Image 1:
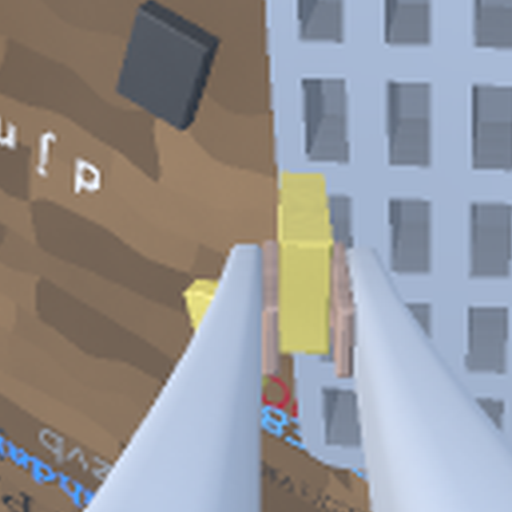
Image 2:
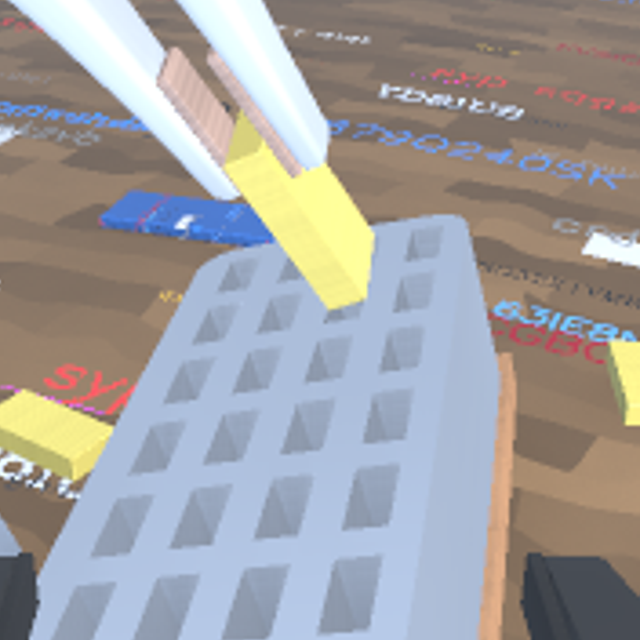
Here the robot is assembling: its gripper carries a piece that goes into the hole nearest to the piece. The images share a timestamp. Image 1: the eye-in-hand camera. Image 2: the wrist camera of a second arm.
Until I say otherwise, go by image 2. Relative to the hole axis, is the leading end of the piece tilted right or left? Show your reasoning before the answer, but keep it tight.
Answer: Leading end at (353, 273)
30 mm back along its center line: (253, 133)
If it were straight, that would be at (302, 95)
The difference has a component of 56.6 px left
At about 6.92 px/mm, that's 56.6 / 6.92 = 8.2 mm
Its tail end leans asin(8.2 / 30) = 16° that way, so its leading end points right
Answer: Right

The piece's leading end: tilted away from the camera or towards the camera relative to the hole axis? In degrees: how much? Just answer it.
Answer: 12° away

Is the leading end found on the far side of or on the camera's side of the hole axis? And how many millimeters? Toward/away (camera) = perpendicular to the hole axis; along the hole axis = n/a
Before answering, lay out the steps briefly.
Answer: Image 2: leading end at (353, 273), hole at (389, 415)
Image 1: leading end at (300, 220), hole at (325, 121)
Let g be the gap along the axis, d the offset away from image 2's camera, and s the offset to the right in image 2
s ≈ 0.5 mm
In image 2 it looks 23.0 mm out along the axis: 0.86 g + 0.51 d = 23.0
In image 1 it looks 1.2 mm across the axis (right is positive): 0.55 d - 0.83 s = 1.2
Solving: g = 25.0 mm, d = 2.9 mm
Answer: 2.9 mm to the far side

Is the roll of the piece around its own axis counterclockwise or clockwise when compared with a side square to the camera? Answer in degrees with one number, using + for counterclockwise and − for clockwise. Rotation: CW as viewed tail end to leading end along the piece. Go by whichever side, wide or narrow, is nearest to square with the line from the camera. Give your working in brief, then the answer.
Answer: Across its leading end, its midline runs from (335, 278) to (371, 267)
Square to the camera, that would run from (336, 284) to (369, 261)
So it's rolled about 28° clockwise
Answer: -28

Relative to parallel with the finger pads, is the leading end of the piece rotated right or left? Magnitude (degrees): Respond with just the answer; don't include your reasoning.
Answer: 0°
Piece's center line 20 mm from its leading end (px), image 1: (302, 268)
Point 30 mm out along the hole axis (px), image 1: (290, 222)
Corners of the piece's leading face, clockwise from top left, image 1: (279, 171), (323, 172), (319, 268), (277, 267)
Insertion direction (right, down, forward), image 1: [0.13, -0.45, 0.88]
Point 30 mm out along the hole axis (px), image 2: (344, 252)
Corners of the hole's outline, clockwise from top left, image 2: (374, 392), (414, 387), (405, 439), (361, 444)
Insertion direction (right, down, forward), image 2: [0.27, 0.76, 0.59]
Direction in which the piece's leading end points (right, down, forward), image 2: [0.51, 0.52, 0.69]
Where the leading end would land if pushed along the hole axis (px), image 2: (389, 405)
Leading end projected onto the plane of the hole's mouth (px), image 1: (328, 136)
